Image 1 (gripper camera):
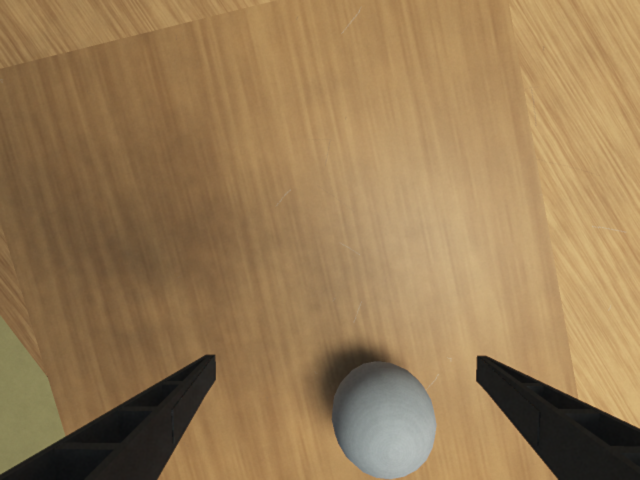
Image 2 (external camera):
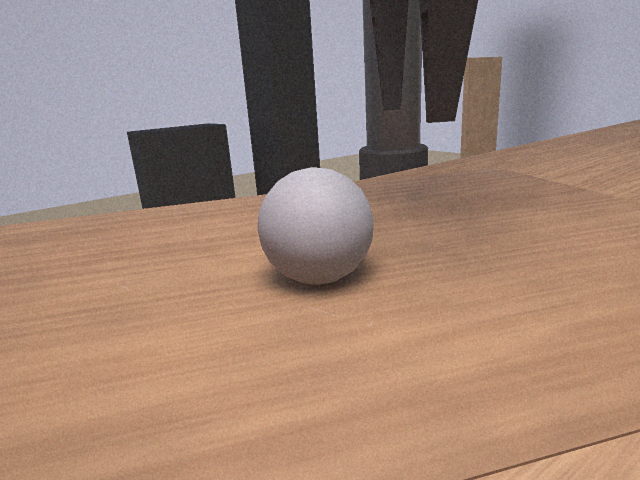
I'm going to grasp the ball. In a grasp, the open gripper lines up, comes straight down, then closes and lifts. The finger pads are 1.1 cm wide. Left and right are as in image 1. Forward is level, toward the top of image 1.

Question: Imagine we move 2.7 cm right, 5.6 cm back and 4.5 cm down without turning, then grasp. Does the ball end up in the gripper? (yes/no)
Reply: yes
